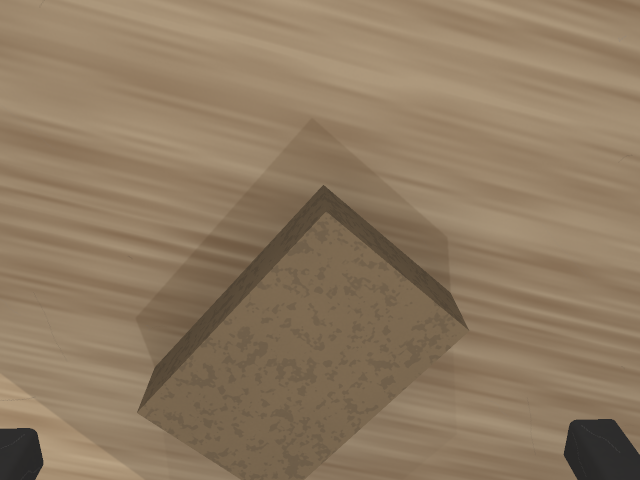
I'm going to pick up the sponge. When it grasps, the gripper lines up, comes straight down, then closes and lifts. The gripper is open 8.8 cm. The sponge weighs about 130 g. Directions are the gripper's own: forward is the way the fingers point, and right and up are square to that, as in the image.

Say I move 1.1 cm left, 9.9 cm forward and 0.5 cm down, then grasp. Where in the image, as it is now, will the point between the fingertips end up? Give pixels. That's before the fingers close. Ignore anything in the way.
(269, 245)

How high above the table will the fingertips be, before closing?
1.4 cm

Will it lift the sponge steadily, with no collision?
No.
